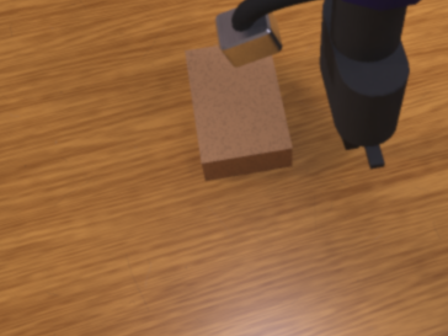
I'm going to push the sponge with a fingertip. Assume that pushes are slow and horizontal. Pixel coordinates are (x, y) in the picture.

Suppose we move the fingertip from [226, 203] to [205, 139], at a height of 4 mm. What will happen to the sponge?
It slides, and turns clockwise by about 20° (seen from above).
